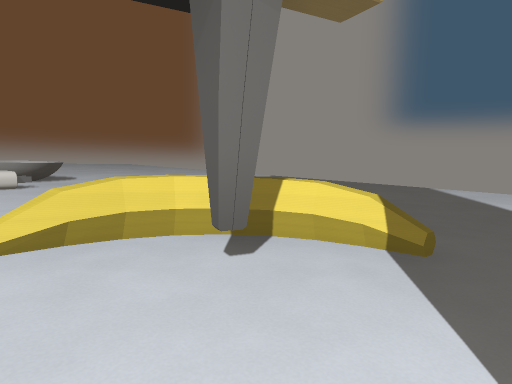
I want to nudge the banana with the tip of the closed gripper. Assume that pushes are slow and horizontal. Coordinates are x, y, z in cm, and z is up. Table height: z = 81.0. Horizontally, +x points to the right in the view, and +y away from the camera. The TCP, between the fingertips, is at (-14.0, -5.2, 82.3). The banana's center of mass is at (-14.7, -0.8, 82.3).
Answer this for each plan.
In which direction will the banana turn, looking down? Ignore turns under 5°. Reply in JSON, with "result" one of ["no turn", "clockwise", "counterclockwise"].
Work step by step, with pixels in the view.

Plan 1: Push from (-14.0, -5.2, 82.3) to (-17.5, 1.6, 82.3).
Center of mass: (222, 209)
Path: (229, 229) to (174, 200)
Looking along the push, its line passes 1.4 cm left of the center of mass.
Pushing on the left turns it clockwise.
Answer: {"result": "clockwise"}
